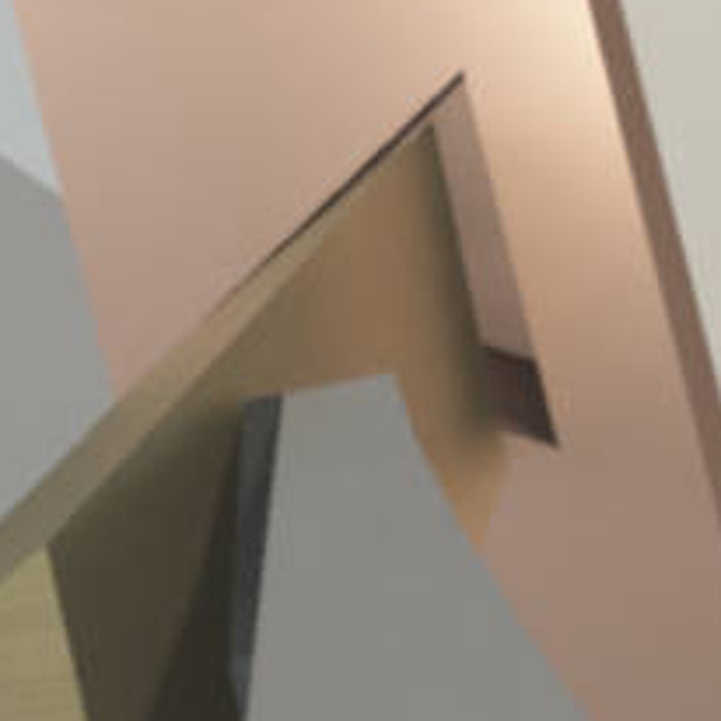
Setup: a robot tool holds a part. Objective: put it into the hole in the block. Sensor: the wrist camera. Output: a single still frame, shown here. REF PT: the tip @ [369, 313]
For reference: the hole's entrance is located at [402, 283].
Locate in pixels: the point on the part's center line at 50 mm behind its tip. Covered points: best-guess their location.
[186, 568]
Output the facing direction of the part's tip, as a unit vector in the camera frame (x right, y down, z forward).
[0.23, -0.12, 0.97]
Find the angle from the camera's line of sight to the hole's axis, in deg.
13°
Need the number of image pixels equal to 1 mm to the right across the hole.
16.0
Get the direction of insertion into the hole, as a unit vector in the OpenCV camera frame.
[0.23, -0.08, 0.97]
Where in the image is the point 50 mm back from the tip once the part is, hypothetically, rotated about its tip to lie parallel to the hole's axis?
[176, 519]
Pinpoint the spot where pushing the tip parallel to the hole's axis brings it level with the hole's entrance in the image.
[375, 306]
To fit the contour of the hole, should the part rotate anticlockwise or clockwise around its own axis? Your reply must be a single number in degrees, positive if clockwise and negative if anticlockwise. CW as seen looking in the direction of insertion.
-3
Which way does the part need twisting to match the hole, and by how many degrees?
Counterclockwise, 3°
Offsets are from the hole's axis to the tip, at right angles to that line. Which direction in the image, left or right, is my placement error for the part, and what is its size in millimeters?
Left, 1.7 mm
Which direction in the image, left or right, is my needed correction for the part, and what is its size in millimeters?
Right, 1.7 mm
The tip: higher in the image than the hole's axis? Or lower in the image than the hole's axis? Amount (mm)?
lower, 1.5 mm
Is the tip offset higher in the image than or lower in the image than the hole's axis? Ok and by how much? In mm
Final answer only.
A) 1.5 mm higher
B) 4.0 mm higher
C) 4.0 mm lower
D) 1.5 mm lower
D
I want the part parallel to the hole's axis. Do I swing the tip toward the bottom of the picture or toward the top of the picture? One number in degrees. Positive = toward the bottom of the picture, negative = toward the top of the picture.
+2
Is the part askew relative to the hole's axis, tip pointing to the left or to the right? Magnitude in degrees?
0°
